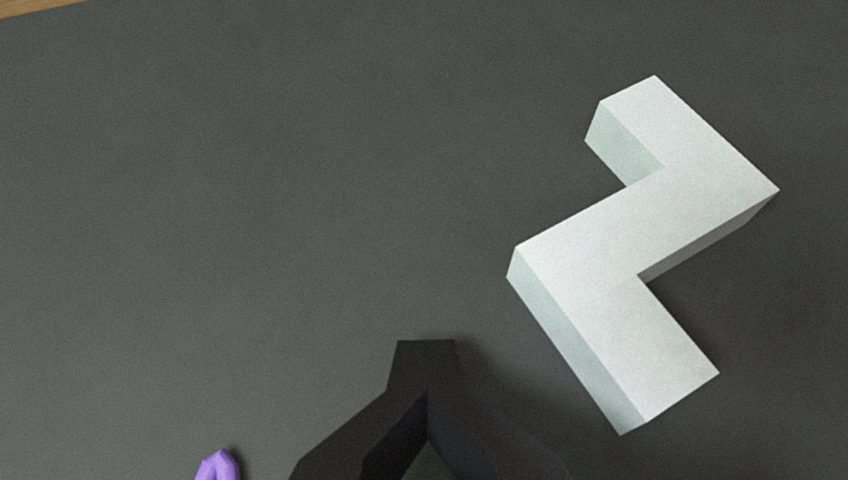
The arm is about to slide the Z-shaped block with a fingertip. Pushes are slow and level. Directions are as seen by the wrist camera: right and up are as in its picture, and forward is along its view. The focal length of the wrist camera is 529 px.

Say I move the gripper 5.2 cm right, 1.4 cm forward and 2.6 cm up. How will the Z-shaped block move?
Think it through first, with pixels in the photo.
The push goes from (426, 363) to (582, 273).
In the photo, it goes mostly right.
The center of mass is at (639, 234). Projected to the push's height, it's at (635, 240).
The push's line passes through the center of mass.
Pushing right, through the center of mass, slides it with almost no turn.
Answer: It slides along with almost no turn.

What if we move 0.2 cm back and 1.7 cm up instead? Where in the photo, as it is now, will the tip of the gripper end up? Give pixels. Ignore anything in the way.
(426, 308)

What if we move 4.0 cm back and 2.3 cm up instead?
(427, 301)
